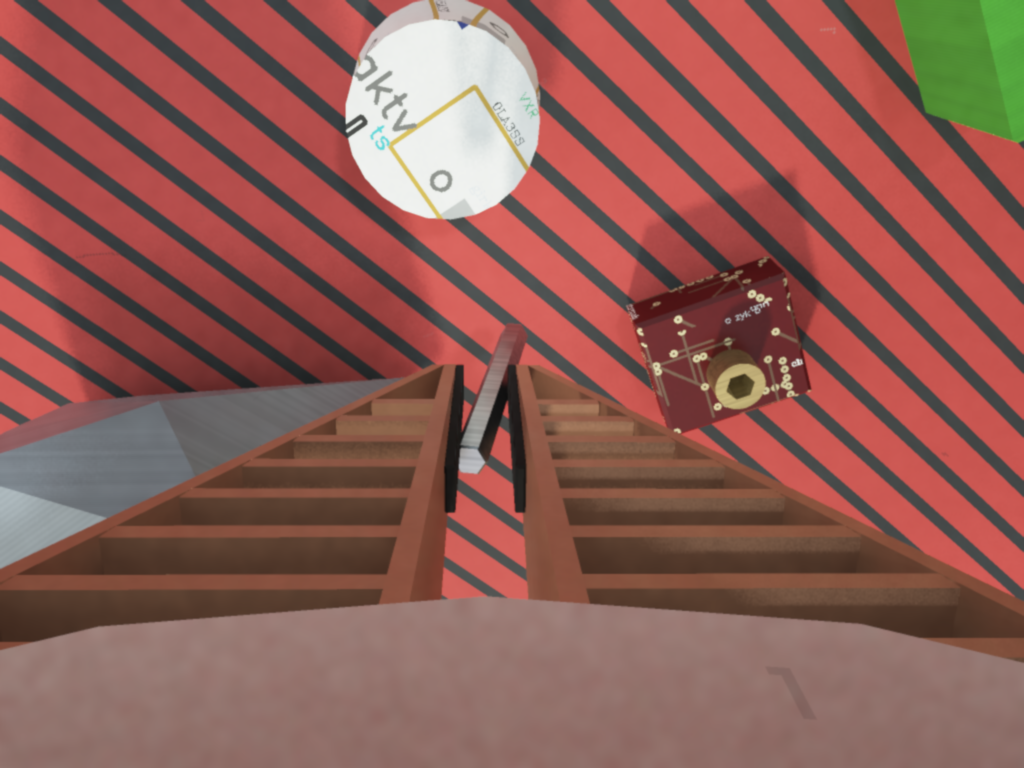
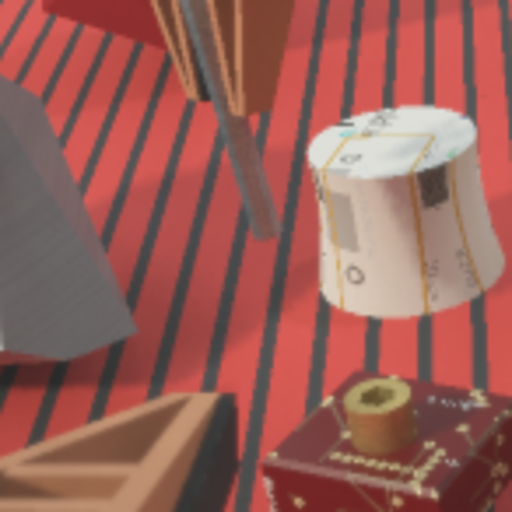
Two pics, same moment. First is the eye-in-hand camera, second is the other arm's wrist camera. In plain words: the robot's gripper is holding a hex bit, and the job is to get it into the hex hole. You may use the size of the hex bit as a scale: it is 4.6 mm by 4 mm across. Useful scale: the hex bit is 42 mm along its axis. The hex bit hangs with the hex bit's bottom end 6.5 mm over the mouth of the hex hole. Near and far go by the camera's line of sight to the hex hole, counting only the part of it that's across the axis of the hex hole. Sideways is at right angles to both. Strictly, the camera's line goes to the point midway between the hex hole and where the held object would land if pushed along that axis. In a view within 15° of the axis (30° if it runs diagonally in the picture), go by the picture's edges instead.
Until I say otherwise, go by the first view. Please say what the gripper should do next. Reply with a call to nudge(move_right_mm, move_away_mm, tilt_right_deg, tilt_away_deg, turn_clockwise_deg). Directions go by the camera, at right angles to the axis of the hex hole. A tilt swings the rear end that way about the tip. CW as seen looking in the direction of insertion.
nudge(32.4, 29.6, 10, 5, -21)
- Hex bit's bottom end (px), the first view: [514, 334]
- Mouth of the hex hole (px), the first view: [740, 386]
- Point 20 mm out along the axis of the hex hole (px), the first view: [775, 441]
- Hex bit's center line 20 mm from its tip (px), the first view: [496, 385]
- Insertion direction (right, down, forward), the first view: [-0.05, -0.44, 0.90]
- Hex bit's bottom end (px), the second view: [268, 236]
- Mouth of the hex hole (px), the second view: [377, 396]
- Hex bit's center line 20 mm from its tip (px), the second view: [231, 112]
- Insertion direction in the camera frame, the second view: [0.11, 0.84, 0.54]
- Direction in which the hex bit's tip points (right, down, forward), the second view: [0.23, 0.89, 0.40]
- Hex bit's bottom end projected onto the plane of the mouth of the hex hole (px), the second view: [276, 273]
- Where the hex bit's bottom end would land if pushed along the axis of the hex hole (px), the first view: [512, 319]
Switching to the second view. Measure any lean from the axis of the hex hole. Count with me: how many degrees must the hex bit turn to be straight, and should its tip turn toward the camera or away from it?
9 degrees, away from the camera.
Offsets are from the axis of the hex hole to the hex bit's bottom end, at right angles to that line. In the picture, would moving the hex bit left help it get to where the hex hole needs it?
No
